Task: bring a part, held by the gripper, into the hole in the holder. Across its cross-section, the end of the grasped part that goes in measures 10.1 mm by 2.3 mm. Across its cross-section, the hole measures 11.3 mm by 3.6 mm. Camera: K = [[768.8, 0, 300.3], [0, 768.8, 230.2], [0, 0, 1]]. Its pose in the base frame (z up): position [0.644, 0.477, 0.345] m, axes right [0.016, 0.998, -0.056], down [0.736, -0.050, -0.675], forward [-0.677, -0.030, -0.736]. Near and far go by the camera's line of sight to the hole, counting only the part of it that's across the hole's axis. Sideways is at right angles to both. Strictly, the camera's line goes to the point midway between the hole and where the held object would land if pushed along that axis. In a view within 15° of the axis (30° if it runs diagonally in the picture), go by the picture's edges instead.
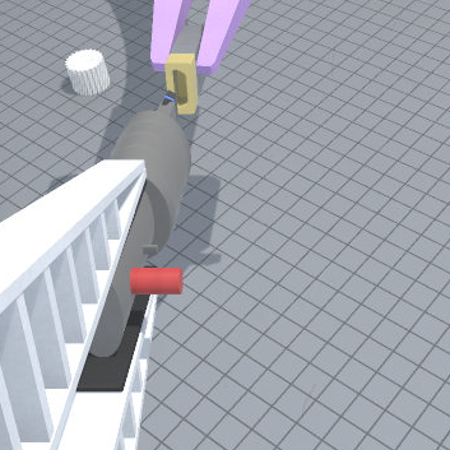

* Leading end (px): [173, 106]
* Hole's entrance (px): [180, 89]
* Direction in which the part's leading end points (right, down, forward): [0.00, -0.52, 0.86]
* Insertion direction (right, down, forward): [0.00, -0.52, 0.86]
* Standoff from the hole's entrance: 13.4 mm
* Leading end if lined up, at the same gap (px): [173, 106]
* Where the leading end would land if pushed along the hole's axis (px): [180, 89]
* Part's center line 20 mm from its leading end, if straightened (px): [162, 135]
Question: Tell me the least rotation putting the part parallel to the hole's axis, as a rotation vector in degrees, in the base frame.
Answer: [0, 0, 0]
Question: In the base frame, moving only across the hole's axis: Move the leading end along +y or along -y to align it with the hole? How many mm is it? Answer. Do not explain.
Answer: 0.0 mm
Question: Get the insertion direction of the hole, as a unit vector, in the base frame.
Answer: [-0.96, 0.00, -0.28]
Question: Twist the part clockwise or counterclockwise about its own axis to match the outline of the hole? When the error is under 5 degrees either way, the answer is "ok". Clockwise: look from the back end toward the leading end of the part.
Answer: ok
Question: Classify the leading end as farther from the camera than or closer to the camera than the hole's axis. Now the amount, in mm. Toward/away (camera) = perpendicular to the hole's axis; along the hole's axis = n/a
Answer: 0.0 mm
